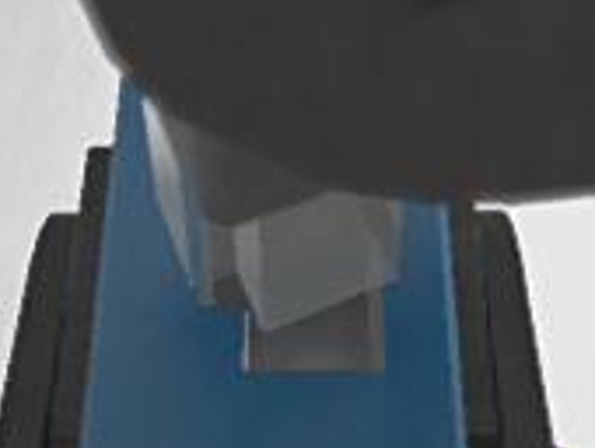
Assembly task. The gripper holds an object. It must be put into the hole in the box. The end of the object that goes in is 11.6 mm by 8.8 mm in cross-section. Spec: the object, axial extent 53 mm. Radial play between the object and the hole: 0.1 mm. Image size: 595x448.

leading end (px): (282, 203)
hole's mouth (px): (313, 255)
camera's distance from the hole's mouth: 7.5 cm
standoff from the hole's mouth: 5.3 mm
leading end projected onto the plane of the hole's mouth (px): (283, 257)
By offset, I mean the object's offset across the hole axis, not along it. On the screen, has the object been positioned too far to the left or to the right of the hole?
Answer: It has been positioned too far to the left.
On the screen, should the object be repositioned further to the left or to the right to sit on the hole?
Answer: It should be repositioned further to the right.
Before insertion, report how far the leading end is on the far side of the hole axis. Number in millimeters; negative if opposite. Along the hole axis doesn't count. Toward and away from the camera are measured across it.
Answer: -0.1
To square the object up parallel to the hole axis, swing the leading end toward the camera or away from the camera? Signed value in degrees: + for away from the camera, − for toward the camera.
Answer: +1
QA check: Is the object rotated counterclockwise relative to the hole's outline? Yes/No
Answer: Yes
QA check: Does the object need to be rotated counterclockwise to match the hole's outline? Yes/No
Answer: No
